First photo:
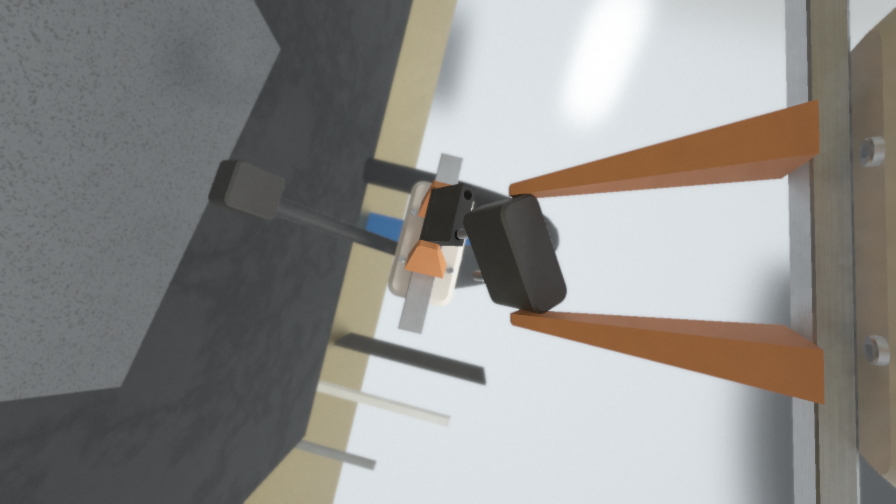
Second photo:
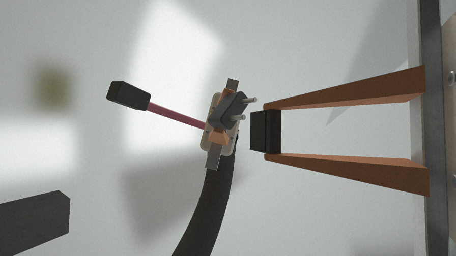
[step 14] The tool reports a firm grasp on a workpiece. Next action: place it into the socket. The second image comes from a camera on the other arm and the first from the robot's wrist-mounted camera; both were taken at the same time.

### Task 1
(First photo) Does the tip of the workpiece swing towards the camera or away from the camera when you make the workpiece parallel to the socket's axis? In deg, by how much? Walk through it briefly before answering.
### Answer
Tip at [468, 254]
30 mm back along its center line: [510, 254]
If it were straight, that would be at [523, 258]
The difference has a component of 11.8 px towards the camera
At about 1.95 px/mm, that's 11.8 / 1.95 = 6.1 mm
Its rear end leans asin(6.1 / 30) = 12° that way, so its tip points away from the camera
=> Towards, 12°
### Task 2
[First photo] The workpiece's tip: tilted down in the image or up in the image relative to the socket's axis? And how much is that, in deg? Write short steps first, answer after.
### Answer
Tip at [468, 254]
30 mm back along its center line: [510, 254]
If it were straight, that would be at [523, 258]
The difference has a component of 4.5 px up in the image
At about 2.86 px/mm, that's 4.5 / 2.86 = 1.6 mm
Its rear end leans asin(1.6 / 30) = 3° that way, so its tip points down in the image
=> Down, 3°
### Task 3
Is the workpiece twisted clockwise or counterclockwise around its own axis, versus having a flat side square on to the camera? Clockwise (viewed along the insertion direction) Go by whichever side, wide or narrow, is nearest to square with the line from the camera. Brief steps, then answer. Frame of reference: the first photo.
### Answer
Across its tip, its midline runs from [459, 229] to [477, 279]
Square to the camera, that would run from [468, 227] to [469, 282]
So it's rolled about 22° counterclockwise
=> Counterclockwise
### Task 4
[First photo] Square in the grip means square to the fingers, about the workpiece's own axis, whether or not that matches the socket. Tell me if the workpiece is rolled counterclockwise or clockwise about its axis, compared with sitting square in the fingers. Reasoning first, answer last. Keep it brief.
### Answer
Across its tip, its midline runs from [459, 229] to [477, 279]
Square in the fingers, that would run from [468, 227] to [469, 282]
So it's rolled about 22° counterclockwise
=> Counterclockwise
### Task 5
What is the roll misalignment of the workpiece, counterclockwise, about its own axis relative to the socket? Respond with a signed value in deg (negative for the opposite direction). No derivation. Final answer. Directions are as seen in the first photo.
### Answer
38
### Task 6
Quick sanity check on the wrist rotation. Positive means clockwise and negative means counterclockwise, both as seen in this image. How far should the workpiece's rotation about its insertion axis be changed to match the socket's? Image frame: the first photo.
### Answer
38°
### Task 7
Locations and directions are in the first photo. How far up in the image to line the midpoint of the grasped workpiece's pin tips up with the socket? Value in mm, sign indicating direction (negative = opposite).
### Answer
17.5
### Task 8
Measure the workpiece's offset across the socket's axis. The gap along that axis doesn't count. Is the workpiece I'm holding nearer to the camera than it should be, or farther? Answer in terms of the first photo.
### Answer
It's nearer than it should be.
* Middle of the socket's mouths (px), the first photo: [463, 214]
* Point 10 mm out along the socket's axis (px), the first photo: [478, 213]
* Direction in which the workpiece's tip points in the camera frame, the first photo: [-0.42, 0.01, 0.91]
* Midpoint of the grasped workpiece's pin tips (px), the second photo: [250, 108]
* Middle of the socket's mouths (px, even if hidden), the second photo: [254, 131]
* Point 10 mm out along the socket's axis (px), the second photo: [248, 130]
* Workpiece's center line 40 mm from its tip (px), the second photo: [223, 111]
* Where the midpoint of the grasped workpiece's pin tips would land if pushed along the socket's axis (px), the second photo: [255, 106]
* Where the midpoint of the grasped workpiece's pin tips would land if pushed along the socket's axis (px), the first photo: [455, 254]
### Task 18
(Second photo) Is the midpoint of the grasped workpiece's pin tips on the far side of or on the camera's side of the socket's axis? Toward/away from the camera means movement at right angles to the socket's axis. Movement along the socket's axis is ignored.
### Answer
Far side
